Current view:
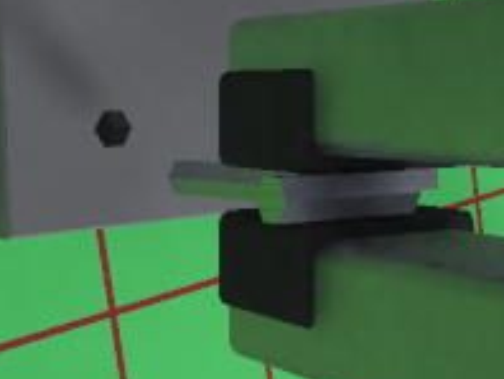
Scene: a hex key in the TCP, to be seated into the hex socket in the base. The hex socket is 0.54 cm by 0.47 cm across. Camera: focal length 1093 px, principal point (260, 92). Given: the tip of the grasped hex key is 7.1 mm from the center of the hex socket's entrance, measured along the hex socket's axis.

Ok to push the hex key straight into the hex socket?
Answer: No. Twist the hex key 2 deg counterclockwise, as seen from its tail end. Shift the hex key 5.4 mm toward the top of the picture and 6.7 mm to the near side. Then guide it straight in.
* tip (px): (182, 176)
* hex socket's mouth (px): (113, 128)
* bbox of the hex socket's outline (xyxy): [95, 110, 130, 147]
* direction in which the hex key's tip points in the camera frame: [-0.56, 0.02, 0.83]
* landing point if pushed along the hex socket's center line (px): (155, 173)
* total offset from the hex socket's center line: 8.6 mm
